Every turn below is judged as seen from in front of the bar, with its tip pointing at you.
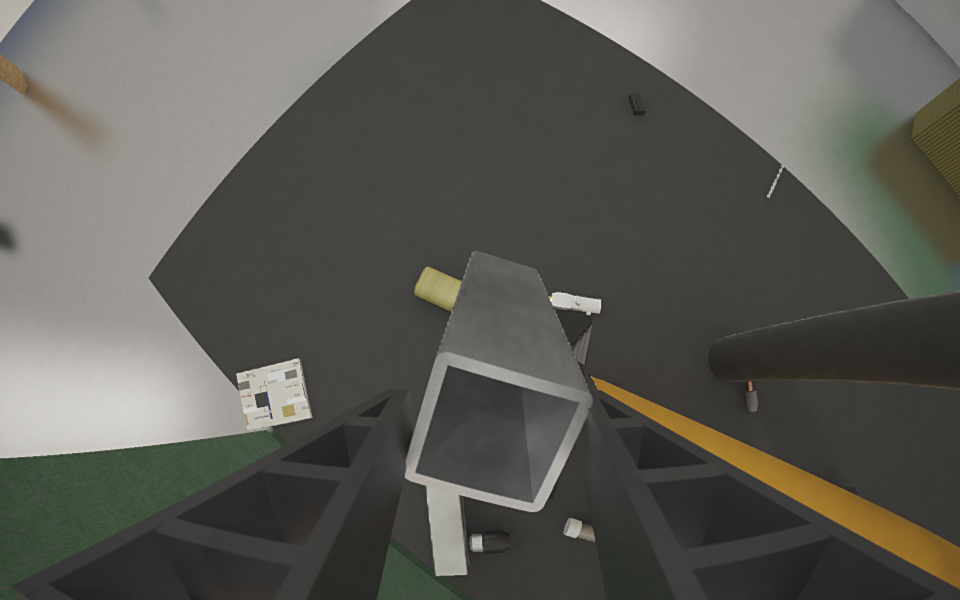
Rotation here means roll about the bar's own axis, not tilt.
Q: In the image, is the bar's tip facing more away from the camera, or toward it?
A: Away
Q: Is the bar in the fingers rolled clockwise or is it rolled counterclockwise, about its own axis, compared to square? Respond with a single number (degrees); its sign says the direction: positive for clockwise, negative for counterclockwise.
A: -17.4
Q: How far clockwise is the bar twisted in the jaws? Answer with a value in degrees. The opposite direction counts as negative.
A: -17.4
